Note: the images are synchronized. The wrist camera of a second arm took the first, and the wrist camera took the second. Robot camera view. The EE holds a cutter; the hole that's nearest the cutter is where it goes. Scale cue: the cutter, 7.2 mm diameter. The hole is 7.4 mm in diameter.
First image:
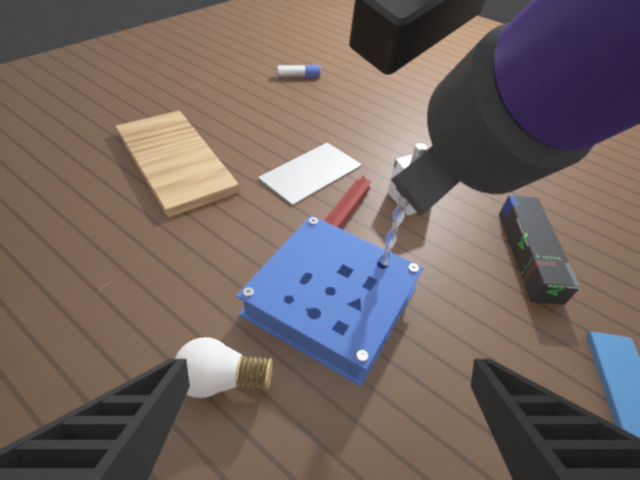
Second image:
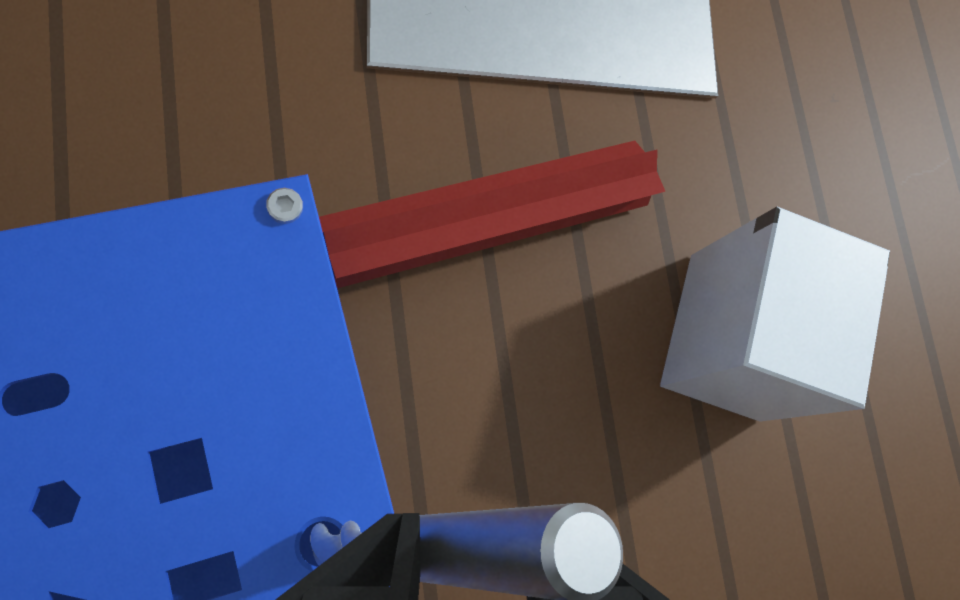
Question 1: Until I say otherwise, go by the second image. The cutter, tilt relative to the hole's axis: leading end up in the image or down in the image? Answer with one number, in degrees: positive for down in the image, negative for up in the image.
+4

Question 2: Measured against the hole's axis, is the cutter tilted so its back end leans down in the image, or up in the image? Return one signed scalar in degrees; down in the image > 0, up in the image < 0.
-4

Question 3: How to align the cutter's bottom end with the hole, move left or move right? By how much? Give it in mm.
Right, 0.1 mm

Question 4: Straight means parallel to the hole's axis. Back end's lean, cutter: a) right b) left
a

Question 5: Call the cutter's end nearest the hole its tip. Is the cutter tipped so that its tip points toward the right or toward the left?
Its tip points toward the left.
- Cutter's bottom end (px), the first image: (383, 262)
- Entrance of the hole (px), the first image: (382, 264)
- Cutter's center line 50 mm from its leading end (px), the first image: (404, 197)
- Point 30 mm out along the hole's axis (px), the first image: (391, 232)
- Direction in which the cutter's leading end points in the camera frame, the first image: [-0.18, 0.79, 0.59]
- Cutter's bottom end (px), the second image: (321, 545)
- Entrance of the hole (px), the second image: (322, 544)
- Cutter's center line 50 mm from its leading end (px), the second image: (431, 548)
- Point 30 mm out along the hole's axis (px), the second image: (327, 563)
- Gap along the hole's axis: 1.7 mm
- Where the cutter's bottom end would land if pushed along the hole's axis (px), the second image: (321, 544)
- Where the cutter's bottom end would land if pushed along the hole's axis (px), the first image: (382, 264)
